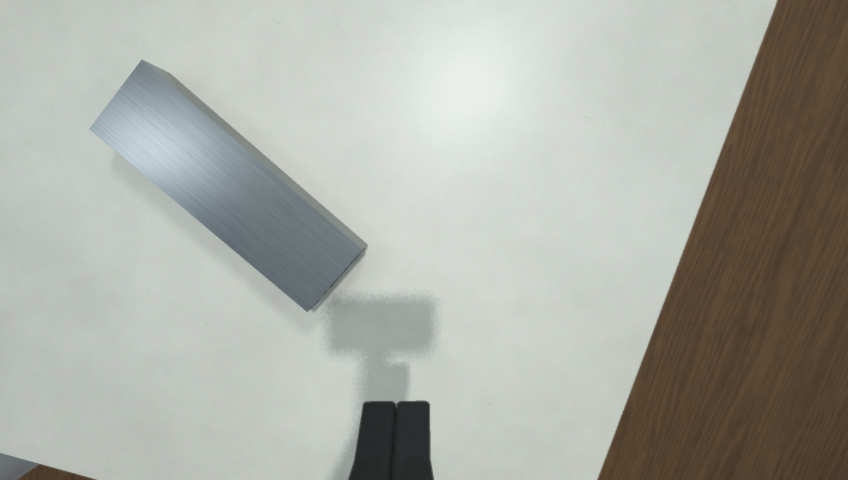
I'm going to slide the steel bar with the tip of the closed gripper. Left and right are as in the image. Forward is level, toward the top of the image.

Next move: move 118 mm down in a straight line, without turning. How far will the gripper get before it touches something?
About 97 mm
